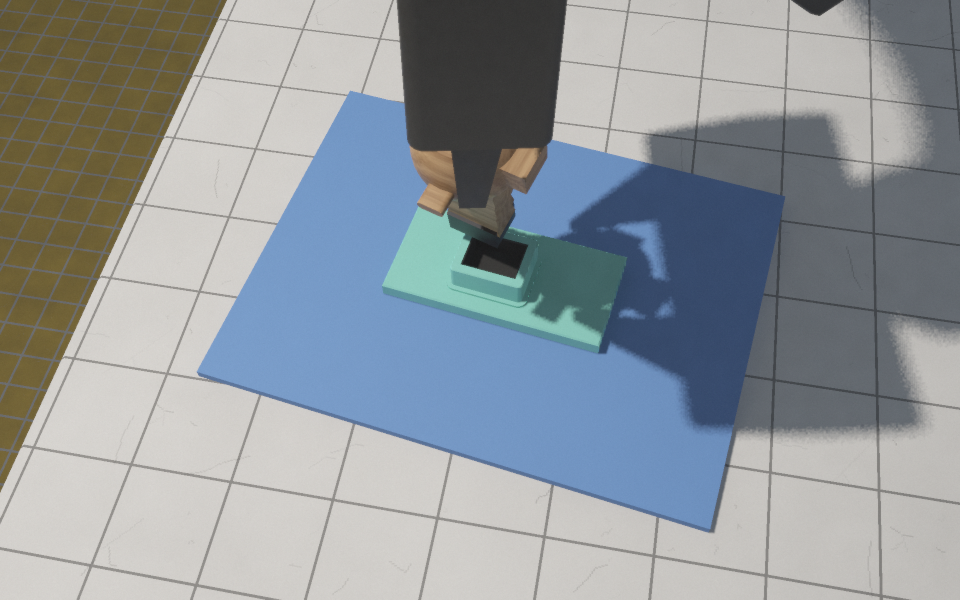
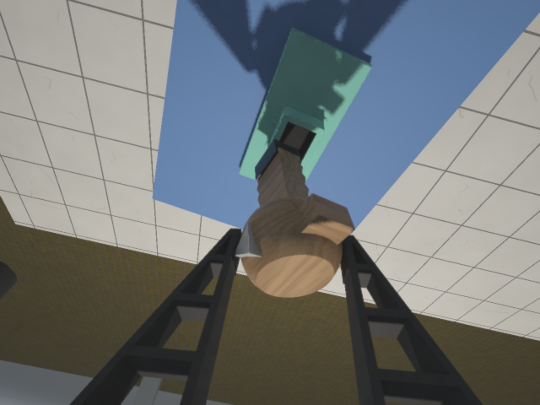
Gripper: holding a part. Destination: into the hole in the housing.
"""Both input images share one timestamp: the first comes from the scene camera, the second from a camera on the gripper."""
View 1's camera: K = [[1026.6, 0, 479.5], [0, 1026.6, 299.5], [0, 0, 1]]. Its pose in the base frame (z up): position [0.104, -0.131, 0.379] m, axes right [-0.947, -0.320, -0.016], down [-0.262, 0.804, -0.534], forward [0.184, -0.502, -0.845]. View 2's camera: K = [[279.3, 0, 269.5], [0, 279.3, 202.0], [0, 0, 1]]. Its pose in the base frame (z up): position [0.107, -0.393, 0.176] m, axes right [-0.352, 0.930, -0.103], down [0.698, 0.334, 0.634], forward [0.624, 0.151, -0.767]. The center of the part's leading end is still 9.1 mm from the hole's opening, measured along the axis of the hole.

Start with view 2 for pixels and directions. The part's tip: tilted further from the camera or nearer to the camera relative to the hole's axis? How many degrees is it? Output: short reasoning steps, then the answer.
If it were straight, the part would be seen about 31° from end-on
It's seen about 35° from end-on
Its back end leans 35 - 31 = 4° further from the camera, so its tip points nearer to the camera
=> nearer, 4 degrees

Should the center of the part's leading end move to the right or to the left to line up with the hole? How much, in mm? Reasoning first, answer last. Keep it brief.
Tip at (275, 158), hole at (294, 144)
Gap along the axis ≈ 9.1 mm
Pushed straight in, it lands at (277, 150)
Its miss has a component of 16.0 px to the left
Scale that way ≈ 1.65 px/mm
Offset = 16.0 / 1.65 = 9.7 mm
=> right, 9.7 mm

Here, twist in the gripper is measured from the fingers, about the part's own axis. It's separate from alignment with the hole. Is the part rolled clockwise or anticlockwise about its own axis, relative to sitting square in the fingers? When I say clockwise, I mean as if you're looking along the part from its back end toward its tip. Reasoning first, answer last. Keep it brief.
Across its tip, its midline runs from (264, 152) to (287, 163)
Square in the fingers, that would run from (262, 158) to (289, 157)
So it's rolled about 32° clockwise
=> clockwise

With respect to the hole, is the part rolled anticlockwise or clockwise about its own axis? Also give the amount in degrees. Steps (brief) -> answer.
Across its tip, its midline runs from (264, 152) to (287, 163)
Matched to the hole, that would run from (263, 154) to (288, 161)
So it's rolled about 10° clockwise
=> clockwise, 10 degrees

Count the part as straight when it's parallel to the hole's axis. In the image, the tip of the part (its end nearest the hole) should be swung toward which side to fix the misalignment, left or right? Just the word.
right

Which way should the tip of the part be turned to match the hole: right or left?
Right

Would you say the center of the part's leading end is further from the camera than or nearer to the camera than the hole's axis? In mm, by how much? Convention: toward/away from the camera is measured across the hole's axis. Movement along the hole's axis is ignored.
further, 5.1 mm

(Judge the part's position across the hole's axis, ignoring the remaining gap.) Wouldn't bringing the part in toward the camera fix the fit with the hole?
Yes
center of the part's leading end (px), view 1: (483, 222)
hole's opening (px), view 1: (494, 254)
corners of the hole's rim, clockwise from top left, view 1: (475, 231), (526, 245), (514, 277), (462, 263)
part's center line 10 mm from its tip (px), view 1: (481, 212)
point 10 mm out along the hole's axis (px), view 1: (494, 240)
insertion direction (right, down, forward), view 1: [0.02, 0.53, 0.85]
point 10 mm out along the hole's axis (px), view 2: (293, 153)
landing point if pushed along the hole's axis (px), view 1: (483, 235)

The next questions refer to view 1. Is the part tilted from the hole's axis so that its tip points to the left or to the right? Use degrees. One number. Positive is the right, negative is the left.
4

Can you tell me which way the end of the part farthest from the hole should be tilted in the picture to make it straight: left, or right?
Right
